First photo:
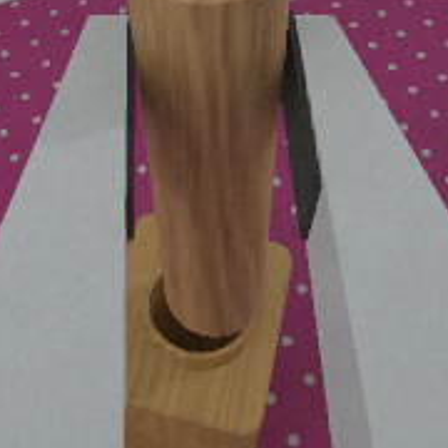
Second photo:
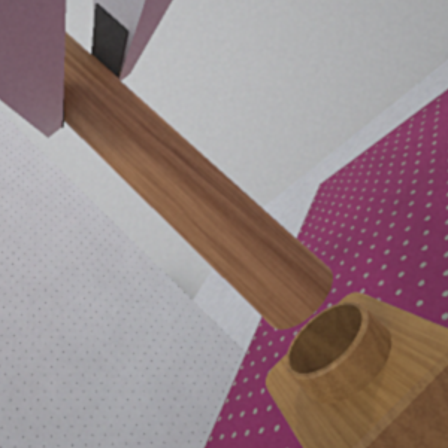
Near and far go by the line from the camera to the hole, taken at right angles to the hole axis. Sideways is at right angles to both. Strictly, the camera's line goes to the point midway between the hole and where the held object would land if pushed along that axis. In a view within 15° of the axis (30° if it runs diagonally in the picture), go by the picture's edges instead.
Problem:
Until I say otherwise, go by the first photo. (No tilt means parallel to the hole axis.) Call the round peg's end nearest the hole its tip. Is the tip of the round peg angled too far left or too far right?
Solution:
Too far right

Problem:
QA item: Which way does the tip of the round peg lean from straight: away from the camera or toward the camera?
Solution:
The tip leans 5° away from the camera.

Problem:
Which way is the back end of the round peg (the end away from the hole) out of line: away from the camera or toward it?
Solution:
Toward it

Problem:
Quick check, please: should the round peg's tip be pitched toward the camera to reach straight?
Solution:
Yes

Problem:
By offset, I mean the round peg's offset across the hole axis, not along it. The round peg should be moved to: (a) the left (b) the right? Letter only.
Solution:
a

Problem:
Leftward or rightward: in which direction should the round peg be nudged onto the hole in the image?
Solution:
Leftward
